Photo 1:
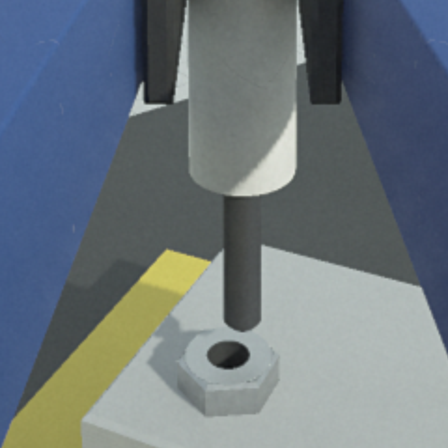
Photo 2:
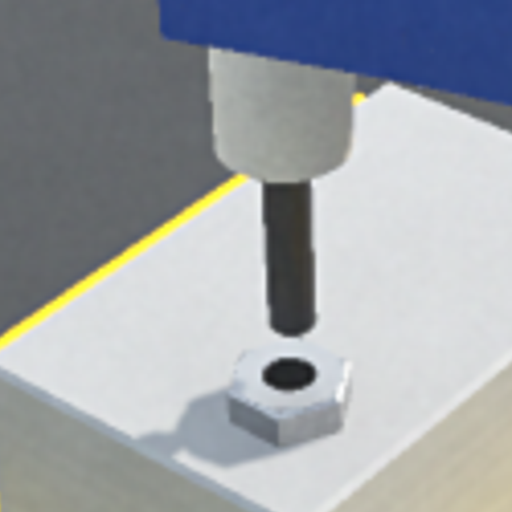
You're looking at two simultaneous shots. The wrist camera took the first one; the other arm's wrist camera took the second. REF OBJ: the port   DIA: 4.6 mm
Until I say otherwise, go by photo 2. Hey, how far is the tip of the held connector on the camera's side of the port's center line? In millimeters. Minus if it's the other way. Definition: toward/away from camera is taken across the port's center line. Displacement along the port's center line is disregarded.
-1.4
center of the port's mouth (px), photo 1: [228, 355]
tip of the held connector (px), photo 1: [242, 323]
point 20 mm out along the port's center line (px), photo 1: [227, 183]
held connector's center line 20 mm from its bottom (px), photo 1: [242, 149]
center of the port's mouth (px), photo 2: [289, 374]
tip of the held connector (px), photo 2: [292, 327]
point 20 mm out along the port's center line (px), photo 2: [280, 173]
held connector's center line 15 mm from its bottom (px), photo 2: [286, 175]
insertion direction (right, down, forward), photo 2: [0.02, 0.72, 0.69]
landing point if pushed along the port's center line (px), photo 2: [294, 364]
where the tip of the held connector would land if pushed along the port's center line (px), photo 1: [242, 355]
